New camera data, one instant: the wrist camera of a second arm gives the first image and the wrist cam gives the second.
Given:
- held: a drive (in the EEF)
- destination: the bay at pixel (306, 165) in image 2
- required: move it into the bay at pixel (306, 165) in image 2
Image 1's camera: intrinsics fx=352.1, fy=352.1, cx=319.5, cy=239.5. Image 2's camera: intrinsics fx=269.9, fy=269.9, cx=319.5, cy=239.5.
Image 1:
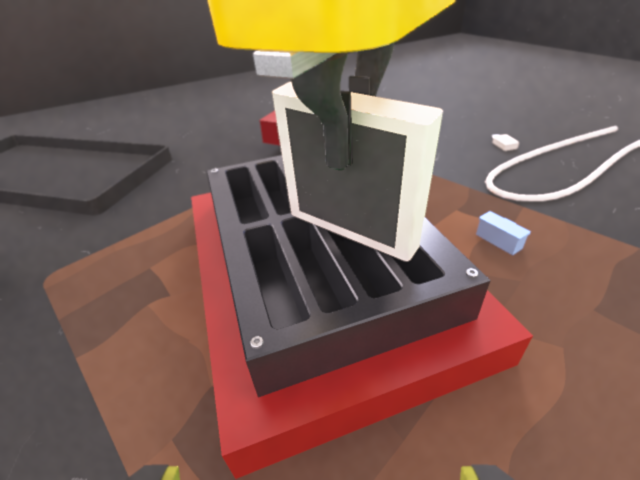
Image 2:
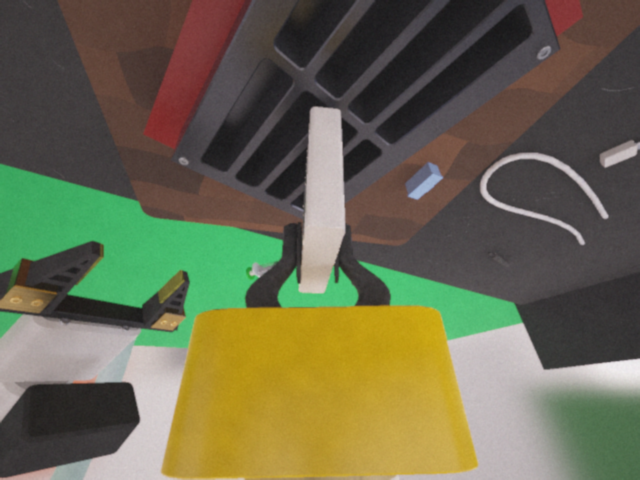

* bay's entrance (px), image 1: (354, 244)
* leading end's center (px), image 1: (351, 228)
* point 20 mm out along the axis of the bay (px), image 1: (354, 210)
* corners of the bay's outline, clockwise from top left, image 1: (316, 211), (341, 205), (404, 288), (370, 298)
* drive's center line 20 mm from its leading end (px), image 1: (350, 195)
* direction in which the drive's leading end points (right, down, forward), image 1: [0.07, 0.73, 0.68]
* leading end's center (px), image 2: (319, 163)
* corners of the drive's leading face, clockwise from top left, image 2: (311, 106), (341, 109), (324, 201), (304, 199)
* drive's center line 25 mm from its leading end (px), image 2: (318, 198)
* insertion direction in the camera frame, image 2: [-0.06, -0.85, 0.52]
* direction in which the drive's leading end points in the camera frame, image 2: [0.01, -0.87, 0.50]
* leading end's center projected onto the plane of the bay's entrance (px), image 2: (318, 158)
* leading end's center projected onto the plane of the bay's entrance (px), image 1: (351, 233)
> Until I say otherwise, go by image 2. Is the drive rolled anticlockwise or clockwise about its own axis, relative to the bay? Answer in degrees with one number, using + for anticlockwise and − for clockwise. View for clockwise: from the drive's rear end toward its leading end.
35.5
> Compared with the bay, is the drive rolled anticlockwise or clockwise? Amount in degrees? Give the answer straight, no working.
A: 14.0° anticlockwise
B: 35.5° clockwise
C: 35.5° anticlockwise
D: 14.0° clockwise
C
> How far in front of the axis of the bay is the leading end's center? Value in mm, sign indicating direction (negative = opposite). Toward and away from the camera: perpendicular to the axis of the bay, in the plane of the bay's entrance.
5
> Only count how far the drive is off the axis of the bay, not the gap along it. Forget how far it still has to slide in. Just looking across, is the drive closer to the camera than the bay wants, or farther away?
closer
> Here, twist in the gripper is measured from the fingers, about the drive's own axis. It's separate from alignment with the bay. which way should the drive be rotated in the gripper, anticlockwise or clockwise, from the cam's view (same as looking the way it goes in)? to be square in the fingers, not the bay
anticlockwise
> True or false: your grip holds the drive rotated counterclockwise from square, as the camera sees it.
False
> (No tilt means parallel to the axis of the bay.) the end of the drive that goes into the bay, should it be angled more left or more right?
left
